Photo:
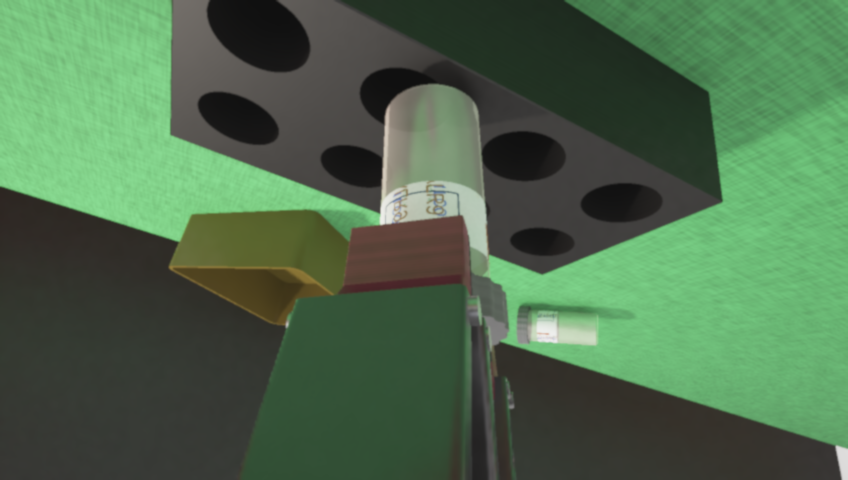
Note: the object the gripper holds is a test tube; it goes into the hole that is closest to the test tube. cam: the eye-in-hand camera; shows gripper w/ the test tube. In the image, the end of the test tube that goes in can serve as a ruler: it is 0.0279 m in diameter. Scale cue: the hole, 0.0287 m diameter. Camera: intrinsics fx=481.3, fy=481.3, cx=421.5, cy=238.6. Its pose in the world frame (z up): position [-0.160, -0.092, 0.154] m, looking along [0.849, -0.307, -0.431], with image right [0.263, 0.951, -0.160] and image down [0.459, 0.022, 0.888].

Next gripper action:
Tilt the test tube's back end 9 degrees left and 4 degrees farther from the camera, pivoting on its tip. Shift the test tube 9.1 mm left and 3.1 mm farther from the camera. Then push it straight in.

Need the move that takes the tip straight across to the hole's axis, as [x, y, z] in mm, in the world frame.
[-0.8, -9.6, 0.0]

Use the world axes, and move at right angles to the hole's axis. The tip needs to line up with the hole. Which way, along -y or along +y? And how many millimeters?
9.6 mm -y
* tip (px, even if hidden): (431, 116)
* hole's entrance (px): (404, 102)
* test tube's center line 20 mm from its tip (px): (432, 170)
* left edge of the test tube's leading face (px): (390, 112)
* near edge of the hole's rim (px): (410, 69)
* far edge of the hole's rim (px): (400, 130)
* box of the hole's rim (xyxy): [359, 67, 449, 132]
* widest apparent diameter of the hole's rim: 92 px
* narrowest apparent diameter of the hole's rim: 62 px
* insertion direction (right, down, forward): [0.16, -0.89, 0.43]
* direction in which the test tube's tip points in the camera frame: [0.00, -0.88, 0.47]
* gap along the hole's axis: 5.8 mm
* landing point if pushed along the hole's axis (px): (434, 102)
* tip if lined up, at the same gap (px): (401, 116)
